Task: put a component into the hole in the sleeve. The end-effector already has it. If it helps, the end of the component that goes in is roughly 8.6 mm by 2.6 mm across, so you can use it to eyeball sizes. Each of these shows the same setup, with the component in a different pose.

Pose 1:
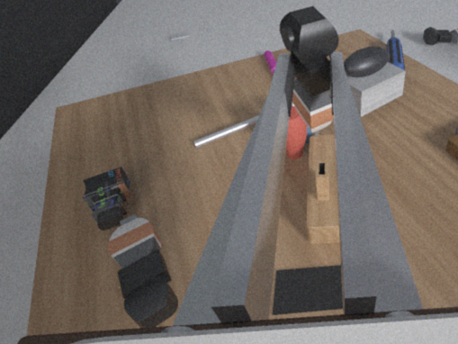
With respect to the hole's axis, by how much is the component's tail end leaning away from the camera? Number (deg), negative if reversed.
-11

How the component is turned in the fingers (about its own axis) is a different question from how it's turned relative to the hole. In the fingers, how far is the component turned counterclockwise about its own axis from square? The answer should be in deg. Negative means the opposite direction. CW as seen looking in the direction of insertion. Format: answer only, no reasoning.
28

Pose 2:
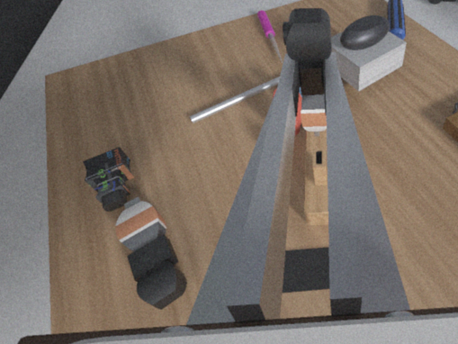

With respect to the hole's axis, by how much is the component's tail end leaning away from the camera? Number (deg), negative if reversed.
0

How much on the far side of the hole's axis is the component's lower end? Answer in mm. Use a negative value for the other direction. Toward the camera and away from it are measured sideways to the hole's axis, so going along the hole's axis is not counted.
-0.2

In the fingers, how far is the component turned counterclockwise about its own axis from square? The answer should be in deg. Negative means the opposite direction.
0

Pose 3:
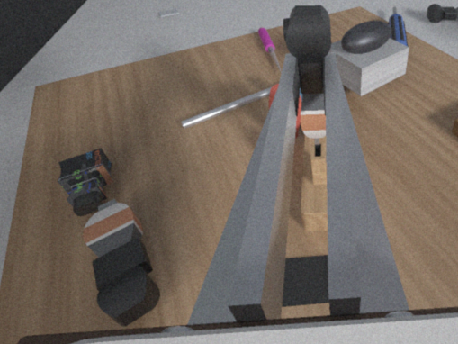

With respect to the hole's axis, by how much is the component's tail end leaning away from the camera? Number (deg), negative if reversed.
0

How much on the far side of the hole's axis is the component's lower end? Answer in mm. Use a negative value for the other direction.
0.0

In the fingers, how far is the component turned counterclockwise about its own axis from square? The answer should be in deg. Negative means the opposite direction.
0

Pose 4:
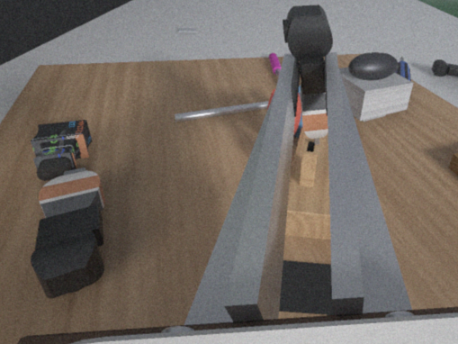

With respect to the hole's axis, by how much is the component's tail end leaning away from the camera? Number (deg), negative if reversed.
-11

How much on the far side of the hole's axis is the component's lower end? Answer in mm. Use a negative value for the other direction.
4.0

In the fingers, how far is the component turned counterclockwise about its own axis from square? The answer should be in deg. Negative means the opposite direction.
6

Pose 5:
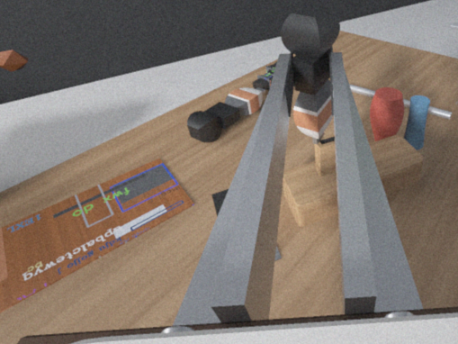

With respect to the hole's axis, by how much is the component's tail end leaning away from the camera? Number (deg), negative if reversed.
-6

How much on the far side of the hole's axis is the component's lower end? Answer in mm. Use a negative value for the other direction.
-0.8

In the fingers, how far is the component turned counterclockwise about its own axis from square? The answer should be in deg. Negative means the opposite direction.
-27
